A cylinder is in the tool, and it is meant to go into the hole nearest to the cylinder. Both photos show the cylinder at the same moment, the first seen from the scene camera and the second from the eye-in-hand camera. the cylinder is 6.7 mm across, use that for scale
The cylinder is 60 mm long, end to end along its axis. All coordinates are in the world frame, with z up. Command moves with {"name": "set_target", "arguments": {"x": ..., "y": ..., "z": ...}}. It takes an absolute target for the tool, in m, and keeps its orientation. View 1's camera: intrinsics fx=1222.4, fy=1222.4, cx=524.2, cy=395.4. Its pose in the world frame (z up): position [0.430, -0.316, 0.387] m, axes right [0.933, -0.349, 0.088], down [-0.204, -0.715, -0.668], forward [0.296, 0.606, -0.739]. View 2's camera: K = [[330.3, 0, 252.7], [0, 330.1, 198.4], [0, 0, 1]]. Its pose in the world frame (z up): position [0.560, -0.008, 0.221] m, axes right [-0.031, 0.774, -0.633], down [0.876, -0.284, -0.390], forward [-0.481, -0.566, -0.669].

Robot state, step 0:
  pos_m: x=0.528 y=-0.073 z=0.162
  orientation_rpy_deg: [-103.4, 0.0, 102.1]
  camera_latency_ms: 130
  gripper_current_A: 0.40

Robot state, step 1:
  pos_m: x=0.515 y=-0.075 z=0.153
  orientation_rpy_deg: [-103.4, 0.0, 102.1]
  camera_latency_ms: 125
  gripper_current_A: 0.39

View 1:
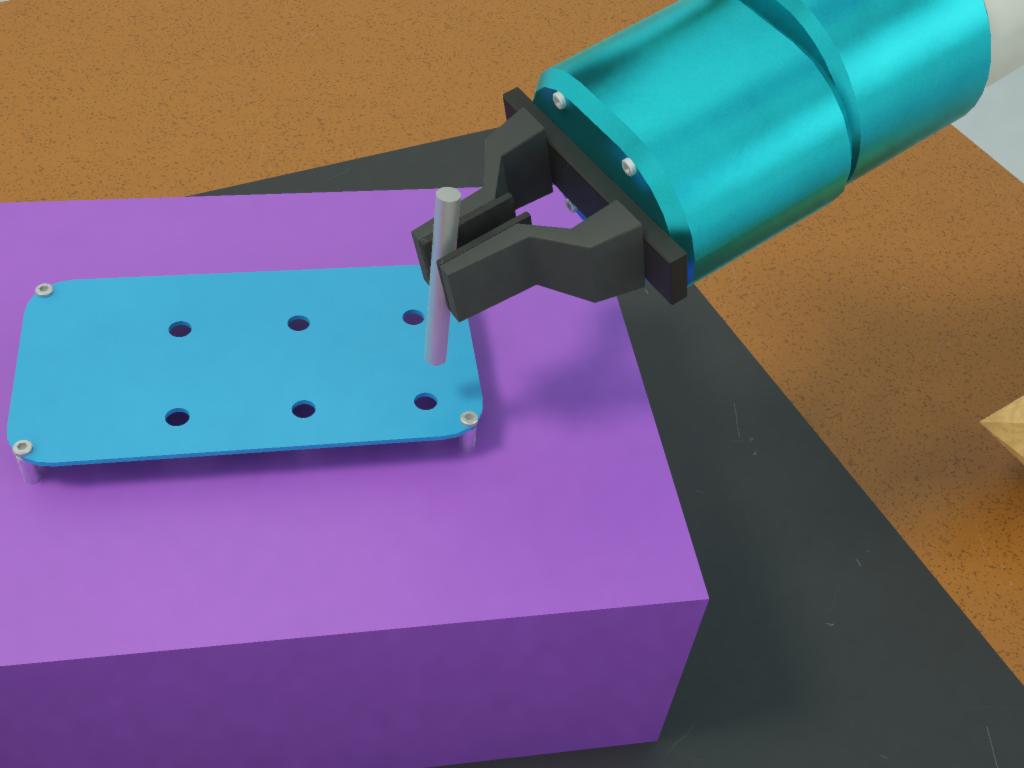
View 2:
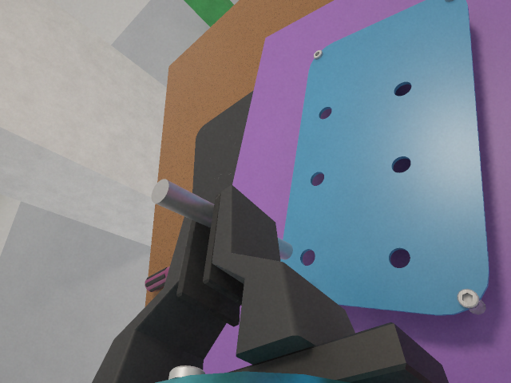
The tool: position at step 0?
x=0.528 y=-0.073 z=0.162
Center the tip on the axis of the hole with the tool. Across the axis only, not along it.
{"name": "set_target", "arguments": {"x": 0.512, "y": -0.076, "z": 0.153}}
